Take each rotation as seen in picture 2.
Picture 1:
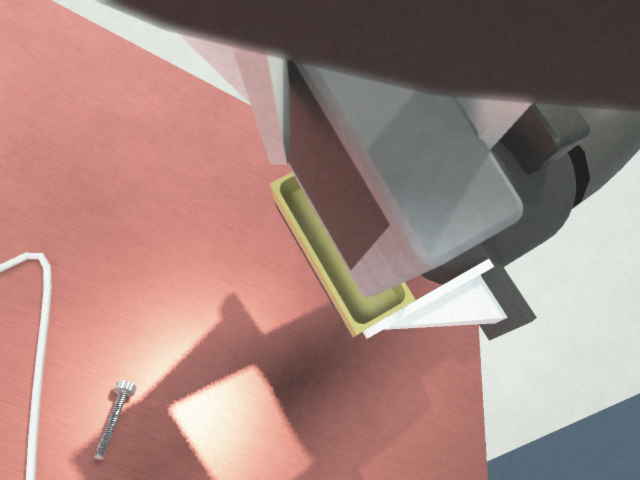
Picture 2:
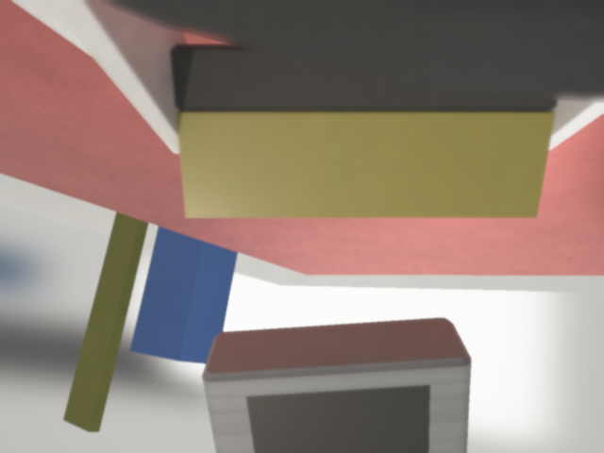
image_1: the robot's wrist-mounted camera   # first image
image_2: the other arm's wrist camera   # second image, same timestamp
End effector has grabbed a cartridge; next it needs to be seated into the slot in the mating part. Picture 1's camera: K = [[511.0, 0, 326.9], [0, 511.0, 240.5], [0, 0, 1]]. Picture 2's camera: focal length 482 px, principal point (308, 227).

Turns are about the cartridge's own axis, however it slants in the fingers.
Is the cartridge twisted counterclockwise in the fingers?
No

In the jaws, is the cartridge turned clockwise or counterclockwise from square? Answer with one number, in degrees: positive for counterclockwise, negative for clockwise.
-29
